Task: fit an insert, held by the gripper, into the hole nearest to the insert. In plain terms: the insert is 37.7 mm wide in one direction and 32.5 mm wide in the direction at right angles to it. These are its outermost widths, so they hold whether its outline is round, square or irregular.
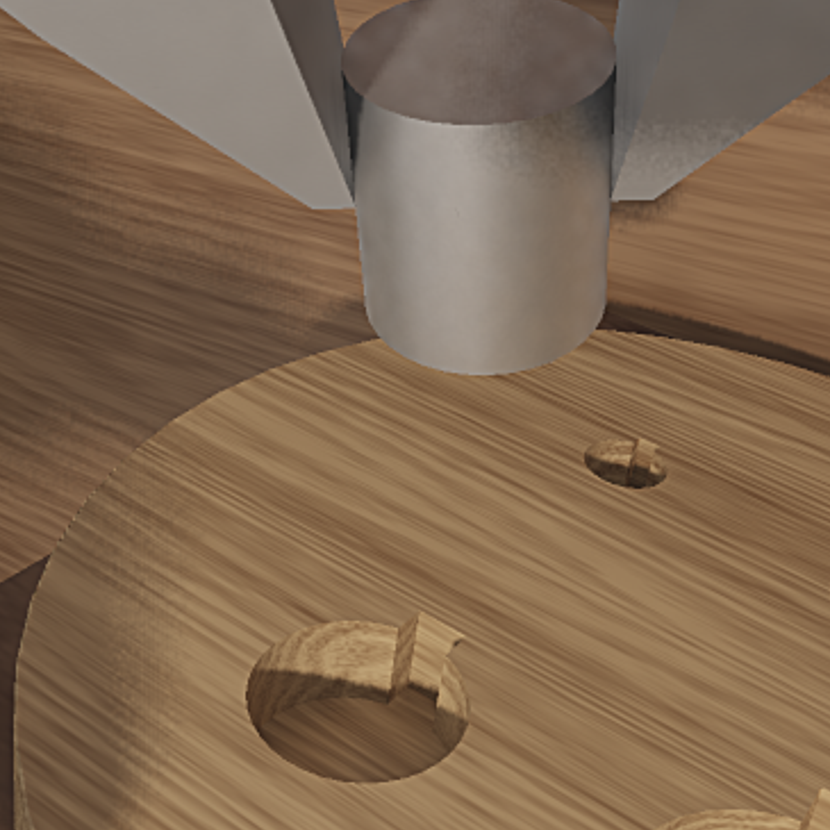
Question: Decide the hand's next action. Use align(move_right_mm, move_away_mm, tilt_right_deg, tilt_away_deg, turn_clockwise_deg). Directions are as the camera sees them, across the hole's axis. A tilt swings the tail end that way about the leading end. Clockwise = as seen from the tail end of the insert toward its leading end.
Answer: align(-9.4, -12.0, 9, 13, 35)
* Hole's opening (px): x=359, y=696
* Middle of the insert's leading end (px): x=485, y=293
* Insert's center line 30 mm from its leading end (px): x=480, y=101
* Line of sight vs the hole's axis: 47°
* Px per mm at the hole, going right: 6.8
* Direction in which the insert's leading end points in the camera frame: [0.03, 0.78, 0.63]
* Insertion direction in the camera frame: [-0.13, 0.89, 0.44]
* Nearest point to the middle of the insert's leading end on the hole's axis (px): x=408, y=324
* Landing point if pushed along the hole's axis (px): x=428, y=650
